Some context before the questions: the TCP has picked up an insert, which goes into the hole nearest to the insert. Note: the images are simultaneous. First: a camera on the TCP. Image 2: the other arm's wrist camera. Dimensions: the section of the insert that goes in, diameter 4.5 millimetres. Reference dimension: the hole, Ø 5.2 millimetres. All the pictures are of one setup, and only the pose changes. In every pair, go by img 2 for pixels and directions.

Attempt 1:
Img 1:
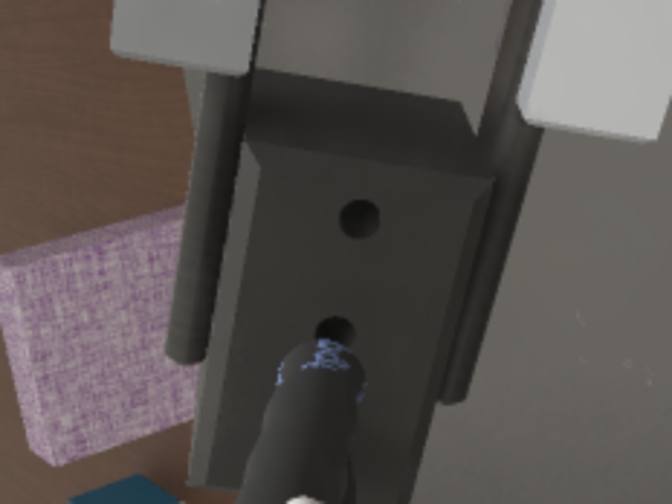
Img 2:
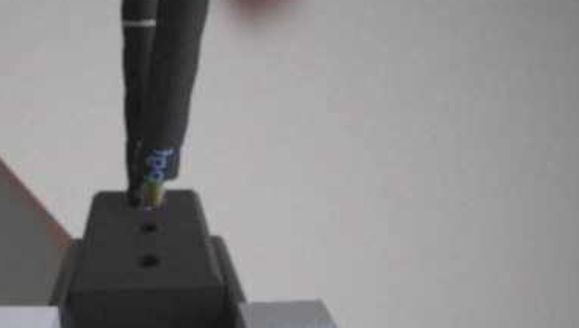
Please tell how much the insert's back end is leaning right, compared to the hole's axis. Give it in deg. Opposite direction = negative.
8.9

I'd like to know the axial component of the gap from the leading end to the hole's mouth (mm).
6.3 mm

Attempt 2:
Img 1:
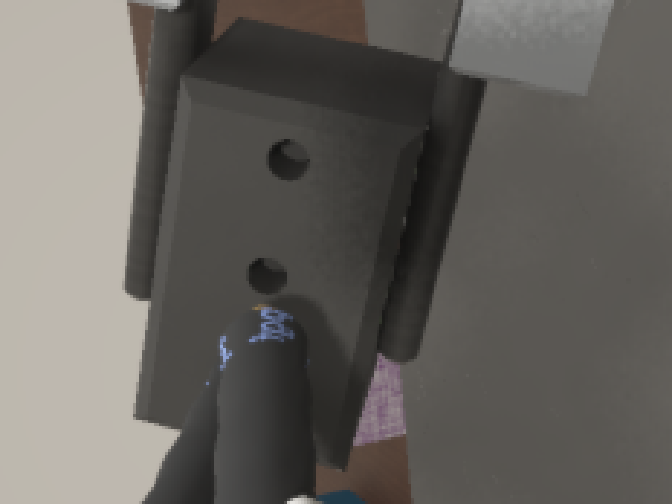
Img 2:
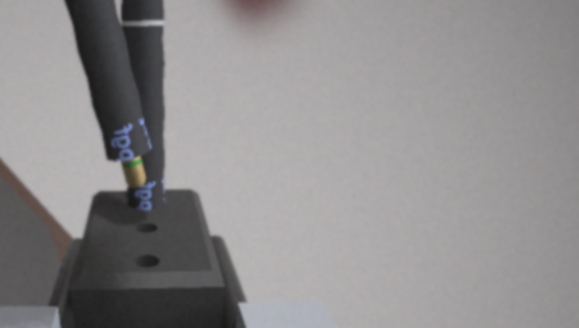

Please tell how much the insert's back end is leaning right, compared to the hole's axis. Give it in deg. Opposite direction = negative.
-11.7

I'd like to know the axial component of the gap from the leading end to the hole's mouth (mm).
10.5 mm
